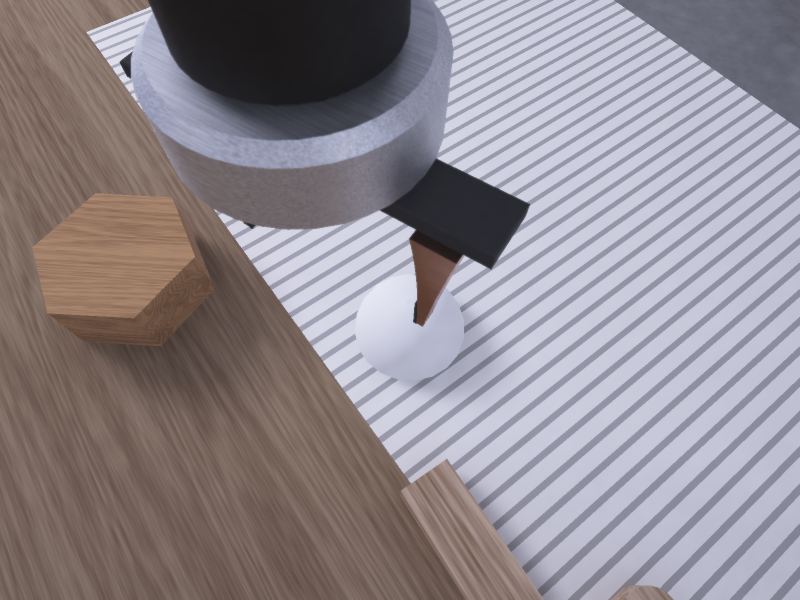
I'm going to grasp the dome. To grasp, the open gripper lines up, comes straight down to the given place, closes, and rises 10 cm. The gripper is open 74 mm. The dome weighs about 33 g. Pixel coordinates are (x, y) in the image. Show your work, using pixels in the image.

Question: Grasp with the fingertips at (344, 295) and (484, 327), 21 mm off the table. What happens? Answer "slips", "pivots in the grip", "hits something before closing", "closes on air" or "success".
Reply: Way in: clear.
The fingers overlap it by 9 mm from their tips.
They meet a corner or a slope.
That's too steep for friction to hold.
Answer: slips
